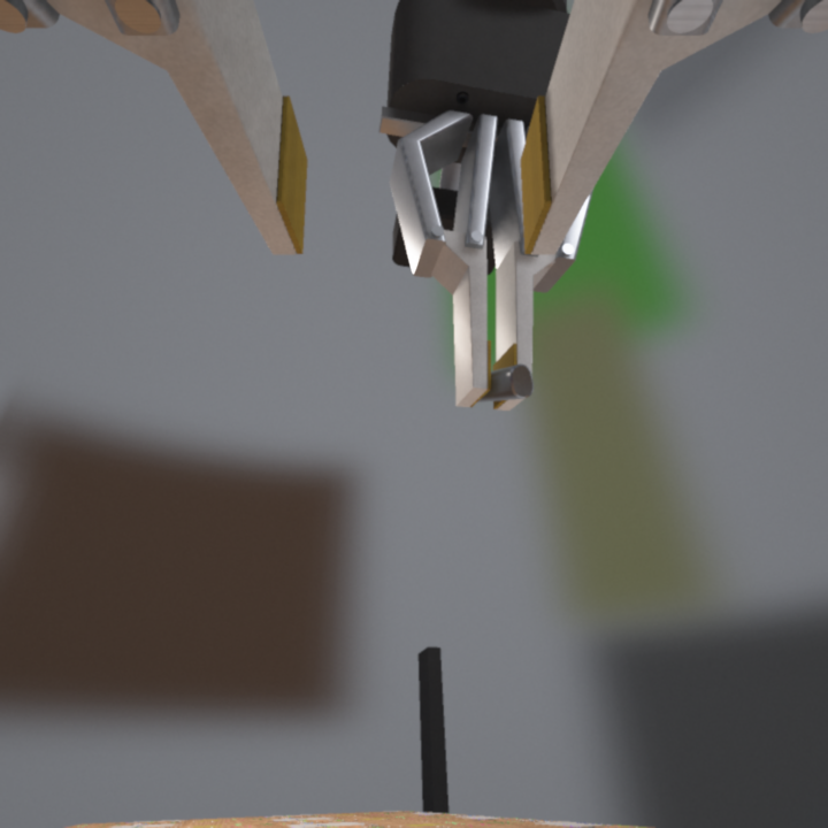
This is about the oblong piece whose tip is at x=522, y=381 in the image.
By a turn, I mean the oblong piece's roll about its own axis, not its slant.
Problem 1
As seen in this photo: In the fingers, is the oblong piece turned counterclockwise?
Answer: yes
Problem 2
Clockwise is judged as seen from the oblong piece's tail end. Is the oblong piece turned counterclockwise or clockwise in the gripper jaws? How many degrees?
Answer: clockwise, 15°
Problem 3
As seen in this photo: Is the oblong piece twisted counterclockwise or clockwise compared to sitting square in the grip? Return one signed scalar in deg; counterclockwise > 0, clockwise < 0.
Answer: 15
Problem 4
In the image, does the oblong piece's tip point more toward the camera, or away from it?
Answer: toward
